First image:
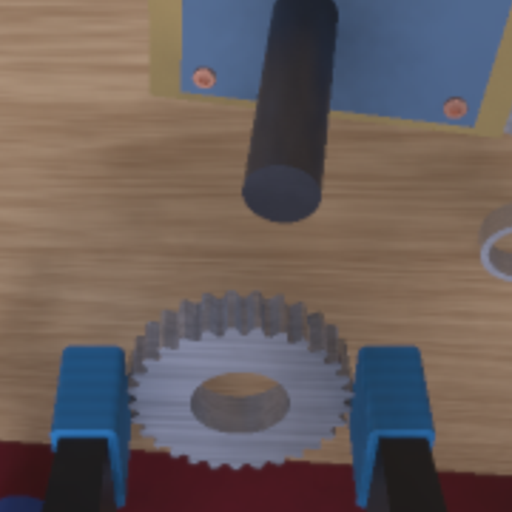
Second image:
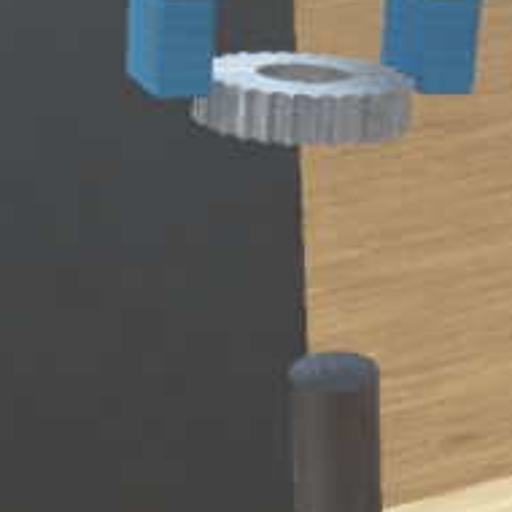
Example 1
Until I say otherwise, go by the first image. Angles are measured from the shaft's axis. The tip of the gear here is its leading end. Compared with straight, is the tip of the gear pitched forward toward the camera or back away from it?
The tip is pitched back away from the camera.
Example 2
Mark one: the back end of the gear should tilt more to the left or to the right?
left
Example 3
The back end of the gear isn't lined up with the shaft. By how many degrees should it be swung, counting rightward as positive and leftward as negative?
-7°
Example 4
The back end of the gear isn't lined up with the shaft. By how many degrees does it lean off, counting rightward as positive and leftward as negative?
+7°
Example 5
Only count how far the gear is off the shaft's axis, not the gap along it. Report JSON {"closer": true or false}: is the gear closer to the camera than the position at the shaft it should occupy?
{"closer": true}
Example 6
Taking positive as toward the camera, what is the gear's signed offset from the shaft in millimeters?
+3 mm
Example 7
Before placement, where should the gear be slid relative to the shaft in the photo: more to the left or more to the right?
It should be slid more to the right.
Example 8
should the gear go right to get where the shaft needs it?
yes
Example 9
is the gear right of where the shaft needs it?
no
